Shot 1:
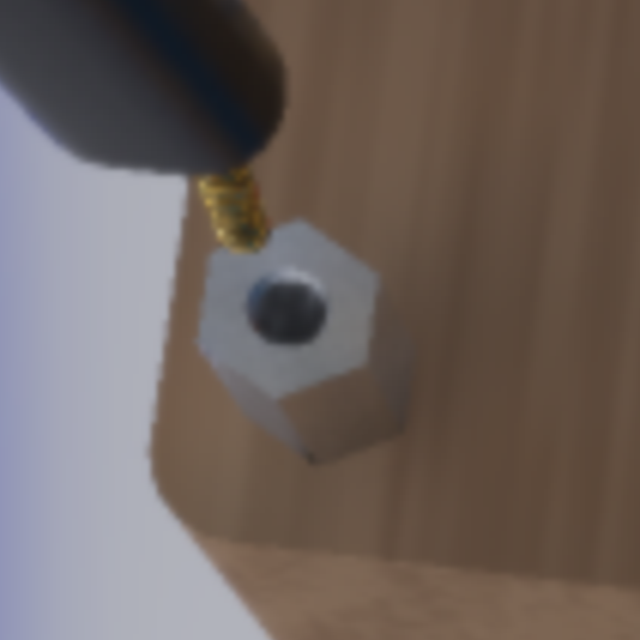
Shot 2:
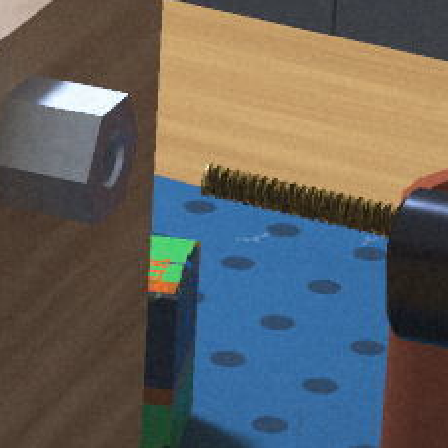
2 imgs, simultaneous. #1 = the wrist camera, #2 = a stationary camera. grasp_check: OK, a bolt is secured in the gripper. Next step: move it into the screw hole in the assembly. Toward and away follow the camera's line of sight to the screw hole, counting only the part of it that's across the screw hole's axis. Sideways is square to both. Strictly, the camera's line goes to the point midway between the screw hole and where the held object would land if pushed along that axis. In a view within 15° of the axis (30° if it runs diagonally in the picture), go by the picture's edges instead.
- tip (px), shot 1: (244, 234)
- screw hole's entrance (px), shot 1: (288, 308)
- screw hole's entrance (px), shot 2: (113, 159)
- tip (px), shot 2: (205, 179)
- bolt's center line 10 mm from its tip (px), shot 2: (319, 205)
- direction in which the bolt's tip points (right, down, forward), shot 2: [-0.96, -0.22, 0.19]
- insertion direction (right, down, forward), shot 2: [-0.92, -0.20, 0.32]
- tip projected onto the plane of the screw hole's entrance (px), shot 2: (112, 160)
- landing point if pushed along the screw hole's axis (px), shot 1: (288, 309)

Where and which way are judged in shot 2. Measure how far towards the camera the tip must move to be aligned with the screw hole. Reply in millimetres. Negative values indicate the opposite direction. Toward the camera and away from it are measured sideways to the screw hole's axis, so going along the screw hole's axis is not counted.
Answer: 0.0

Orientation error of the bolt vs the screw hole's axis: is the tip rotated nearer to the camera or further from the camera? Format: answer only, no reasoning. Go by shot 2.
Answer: nearer

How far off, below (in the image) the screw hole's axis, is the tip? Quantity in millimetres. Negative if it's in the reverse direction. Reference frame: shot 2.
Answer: 0.1
